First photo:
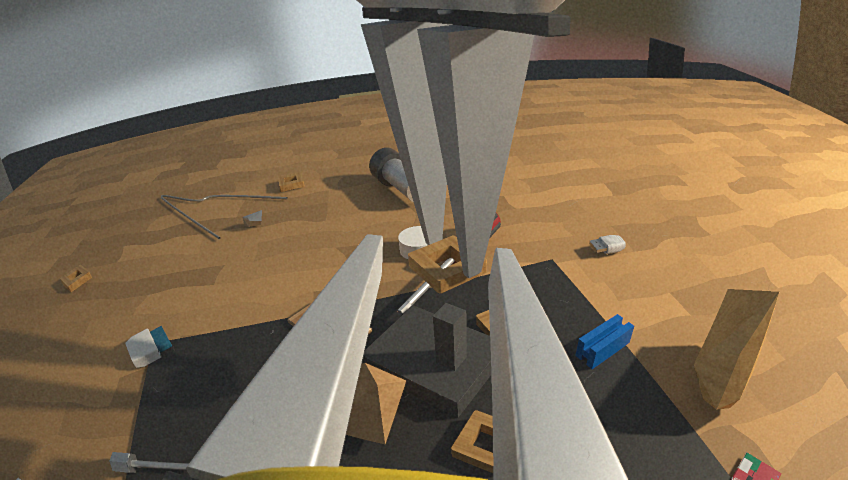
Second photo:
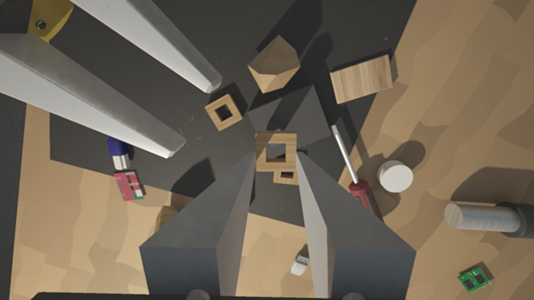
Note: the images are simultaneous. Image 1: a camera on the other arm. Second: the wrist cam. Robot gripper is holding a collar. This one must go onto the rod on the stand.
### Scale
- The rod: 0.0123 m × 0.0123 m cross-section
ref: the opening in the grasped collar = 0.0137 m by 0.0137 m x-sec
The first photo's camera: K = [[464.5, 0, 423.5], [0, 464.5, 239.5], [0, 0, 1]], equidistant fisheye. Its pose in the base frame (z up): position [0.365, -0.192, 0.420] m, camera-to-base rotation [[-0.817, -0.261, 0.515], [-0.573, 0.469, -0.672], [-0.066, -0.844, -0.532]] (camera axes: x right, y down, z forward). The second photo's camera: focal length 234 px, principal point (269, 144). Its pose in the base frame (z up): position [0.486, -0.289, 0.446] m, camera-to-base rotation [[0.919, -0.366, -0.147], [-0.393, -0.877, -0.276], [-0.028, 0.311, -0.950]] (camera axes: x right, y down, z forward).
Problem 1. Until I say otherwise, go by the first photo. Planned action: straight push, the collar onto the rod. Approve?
Not yet. Roll the collar 23 degrees counterclockwise, as seen from its back end. Then push it straight on.
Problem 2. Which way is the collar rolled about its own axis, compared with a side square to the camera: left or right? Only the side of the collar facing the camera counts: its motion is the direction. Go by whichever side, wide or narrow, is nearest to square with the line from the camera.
right
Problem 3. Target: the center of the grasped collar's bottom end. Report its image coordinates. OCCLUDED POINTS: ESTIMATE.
(447, 269)
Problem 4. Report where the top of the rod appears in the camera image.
(449, 313)
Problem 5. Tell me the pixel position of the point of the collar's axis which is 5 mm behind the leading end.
(447, 260)
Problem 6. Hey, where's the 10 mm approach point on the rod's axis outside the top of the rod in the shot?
(448, 298)
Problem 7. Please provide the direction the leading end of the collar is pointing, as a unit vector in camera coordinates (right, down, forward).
[0.07, 0.84, 0.53]
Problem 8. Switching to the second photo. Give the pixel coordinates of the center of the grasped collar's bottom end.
(275, 149)
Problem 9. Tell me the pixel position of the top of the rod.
(275, 138)
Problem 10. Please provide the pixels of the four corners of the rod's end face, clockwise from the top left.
(265, 134), (279, 128), (285, 142), (271, 147)
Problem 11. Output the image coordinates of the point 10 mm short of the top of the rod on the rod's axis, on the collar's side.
(275, 141)
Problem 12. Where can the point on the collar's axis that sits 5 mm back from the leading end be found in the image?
(275, 151)
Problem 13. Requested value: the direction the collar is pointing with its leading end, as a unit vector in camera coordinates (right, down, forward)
[0.03, -0.31, 0.95]
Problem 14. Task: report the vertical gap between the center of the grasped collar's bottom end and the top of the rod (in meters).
0.0275
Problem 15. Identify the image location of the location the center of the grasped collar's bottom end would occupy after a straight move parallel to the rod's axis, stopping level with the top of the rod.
(275, 138)
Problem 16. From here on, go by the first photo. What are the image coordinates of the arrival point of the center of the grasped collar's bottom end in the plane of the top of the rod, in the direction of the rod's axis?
(449, 312)
